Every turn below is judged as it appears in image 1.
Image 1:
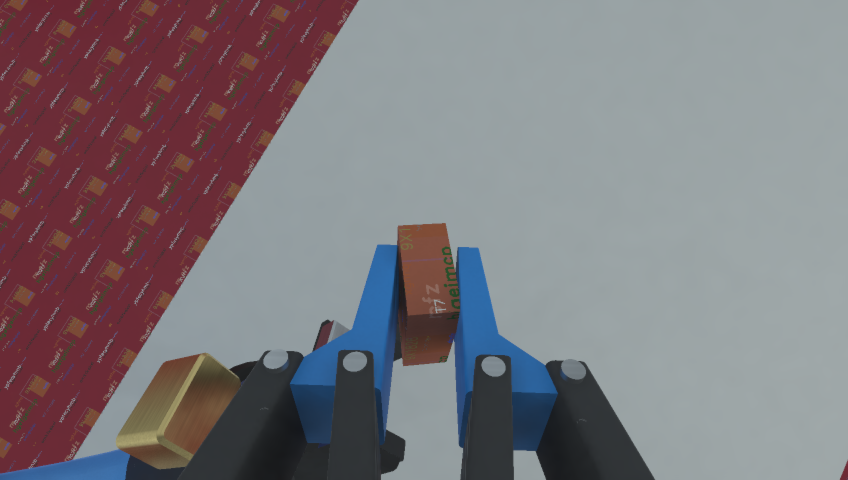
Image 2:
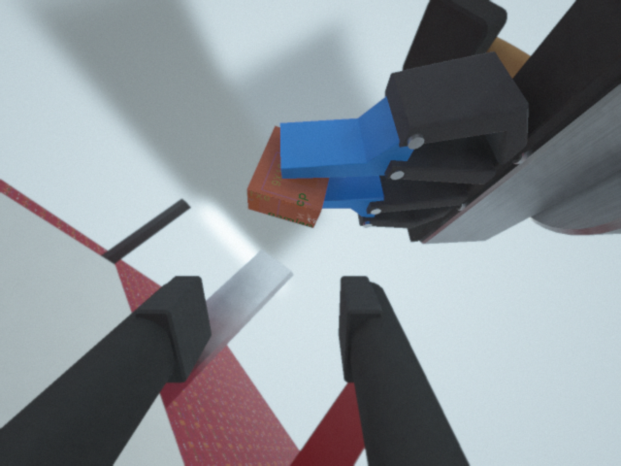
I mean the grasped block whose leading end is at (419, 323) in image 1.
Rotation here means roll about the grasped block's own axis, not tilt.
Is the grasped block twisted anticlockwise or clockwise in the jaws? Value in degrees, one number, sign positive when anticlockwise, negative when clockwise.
9
